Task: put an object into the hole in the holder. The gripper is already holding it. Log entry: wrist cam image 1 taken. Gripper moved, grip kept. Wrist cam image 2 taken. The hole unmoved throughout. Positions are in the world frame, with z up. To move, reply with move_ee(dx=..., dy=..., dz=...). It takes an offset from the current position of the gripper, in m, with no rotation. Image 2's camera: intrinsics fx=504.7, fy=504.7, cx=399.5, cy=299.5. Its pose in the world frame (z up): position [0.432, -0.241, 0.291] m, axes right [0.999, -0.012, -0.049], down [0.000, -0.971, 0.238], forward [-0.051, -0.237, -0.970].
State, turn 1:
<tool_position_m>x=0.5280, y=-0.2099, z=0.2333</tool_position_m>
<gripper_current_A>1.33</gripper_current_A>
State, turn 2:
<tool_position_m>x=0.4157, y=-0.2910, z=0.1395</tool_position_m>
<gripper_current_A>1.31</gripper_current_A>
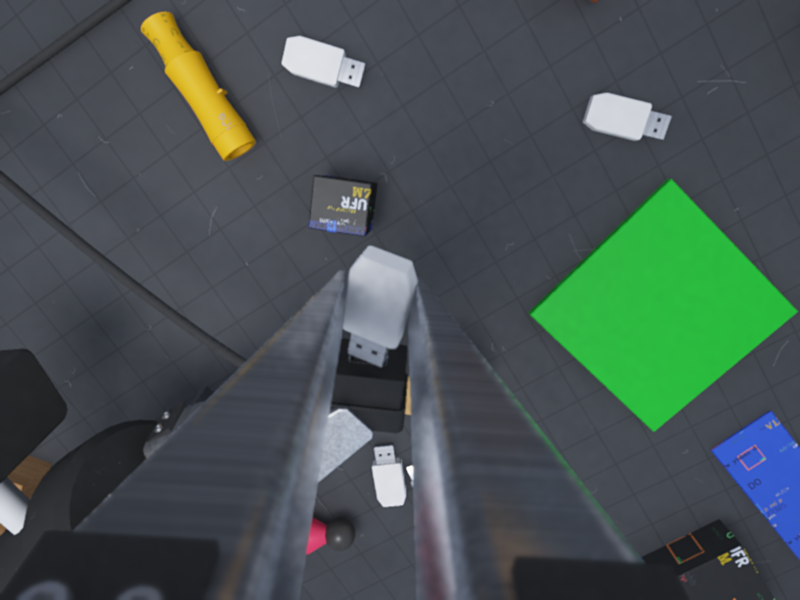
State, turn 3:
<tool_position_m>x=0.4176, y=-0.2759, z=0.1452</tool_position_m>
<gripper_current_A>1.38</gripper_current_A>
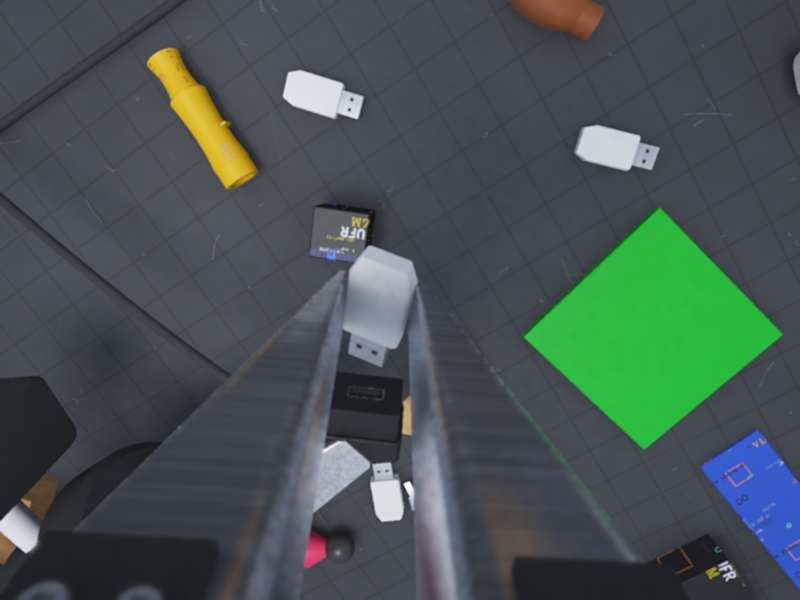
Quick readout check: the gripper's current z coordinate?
0.1452 m
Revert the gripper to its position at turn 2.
move_ee(dx=-0.0019, dy=-0.0151, dz=-0.0057)
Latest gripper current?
1.38 A
